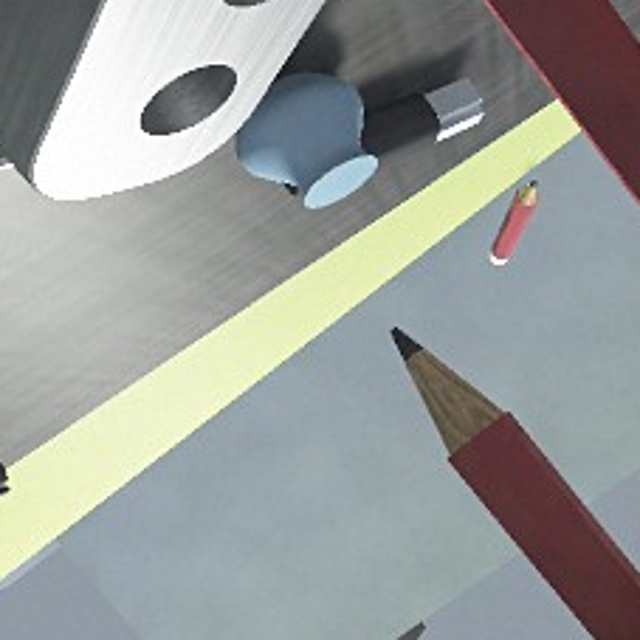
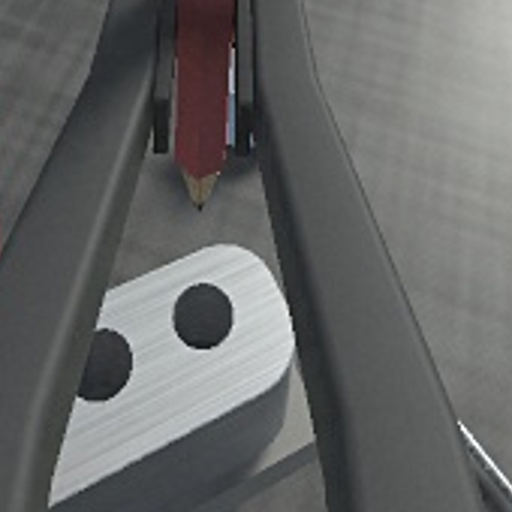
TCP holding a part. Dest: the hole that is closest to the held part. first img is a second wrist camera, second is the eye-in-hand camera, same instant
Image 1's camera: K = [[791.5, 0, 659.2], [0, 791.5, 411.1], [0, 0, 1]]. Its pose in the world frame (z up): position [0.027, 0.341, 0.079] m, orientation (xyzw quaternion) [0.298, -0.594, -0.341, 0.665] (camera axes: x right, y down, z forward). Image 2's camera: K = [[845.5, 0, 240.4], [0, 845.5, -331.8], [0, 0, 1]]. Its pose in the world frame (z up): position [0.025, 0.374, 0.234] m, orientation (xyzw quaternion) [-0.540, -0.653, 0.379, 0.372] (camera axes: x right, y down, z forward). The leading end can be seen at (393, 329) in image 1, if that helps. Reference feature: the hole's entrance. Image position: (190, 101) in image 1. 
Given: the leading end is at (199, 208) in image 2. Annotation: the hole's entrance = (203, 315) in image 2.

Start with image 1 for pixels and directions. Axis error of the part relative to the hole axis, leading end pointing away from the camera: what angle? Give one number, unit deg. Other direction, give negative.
4
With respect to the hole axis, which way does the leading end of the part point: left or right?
Right
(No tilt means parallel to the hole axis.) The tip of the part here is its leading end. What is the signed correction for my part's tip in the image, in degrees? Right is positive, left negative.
-2°
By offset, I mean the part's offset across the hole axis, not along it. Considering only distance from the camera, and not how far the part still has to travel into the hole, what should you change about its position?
Move it farther from the camera
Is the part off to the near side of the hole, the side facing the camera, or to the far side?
near
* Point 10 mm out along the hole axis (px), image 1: (245, 165)
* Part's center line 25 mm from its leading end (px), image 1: (511, 475)
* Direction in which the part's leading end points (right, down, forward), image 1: [-0.61, -0.79, -0.10]
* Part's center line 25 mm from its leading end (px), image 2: (202, 128)
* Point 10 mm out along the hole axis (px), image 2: (204, 286)
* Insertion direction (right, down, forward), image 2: [-0.04, 0.93, 0.37]
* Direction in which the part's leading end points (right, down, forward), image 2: [-0.04, 0.89, 0.45]
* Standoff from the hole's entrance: 38 mm
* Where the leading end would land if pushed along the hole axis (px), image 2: (194, 328)
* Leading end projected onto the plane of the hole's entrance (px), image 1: (187, 88)
